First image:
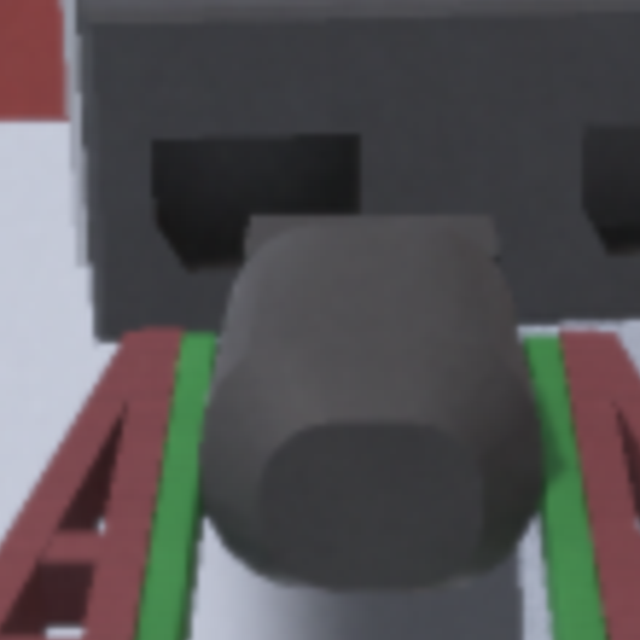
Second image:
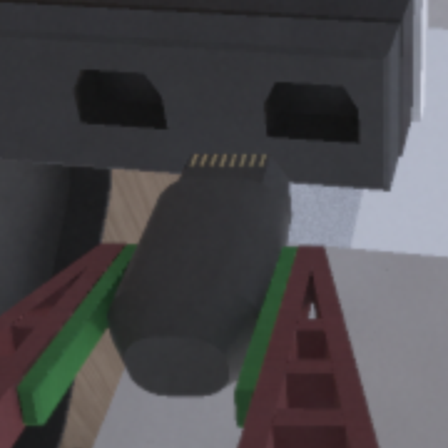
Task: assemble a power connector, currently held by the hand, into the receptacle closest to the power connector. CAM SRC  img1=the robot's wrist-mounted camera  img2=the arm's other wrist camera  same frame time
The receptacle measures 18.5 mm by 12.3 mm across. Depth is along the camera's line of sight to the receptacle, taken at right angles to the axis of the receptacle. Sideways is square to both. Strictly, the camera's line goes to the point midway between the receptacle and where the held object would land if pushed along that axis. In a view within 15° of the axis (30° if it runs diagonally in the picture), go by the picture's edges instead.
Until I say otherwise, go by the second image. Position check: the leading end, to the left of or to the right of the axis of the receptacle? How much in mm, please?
Left, 6.2 mm
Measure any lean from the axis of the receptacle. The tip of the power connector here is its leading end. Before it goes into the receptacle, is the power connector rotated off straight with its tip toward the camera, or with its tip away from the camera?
It's rotated with its tip away from the camera.
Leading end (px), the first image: (371, 290)
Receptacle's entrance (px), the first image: (257, 203)
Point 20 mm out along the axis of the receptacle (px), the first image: (275, 266)
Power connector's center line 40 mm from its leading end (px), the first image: (371, 499)
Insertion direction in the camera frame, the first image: [-0.13, -0.31, 0.94]
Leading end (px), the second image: (234, 184)
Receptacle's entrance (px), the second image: (311, 112)
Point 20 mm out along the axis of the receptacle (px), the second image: (284, 169)
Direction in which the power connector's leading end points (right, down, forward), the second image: [0.02, -0.56, 0.83]
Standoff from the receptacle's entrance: 26.2 mm
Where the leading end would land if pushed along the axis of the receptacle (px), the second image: (276, 108)
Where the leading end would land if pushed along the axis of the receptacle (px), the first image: (333, 204)
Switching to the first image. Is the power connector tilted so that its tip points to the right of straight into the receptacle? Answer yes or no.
yes
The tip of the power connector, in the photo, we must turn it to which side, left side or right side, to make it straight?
left
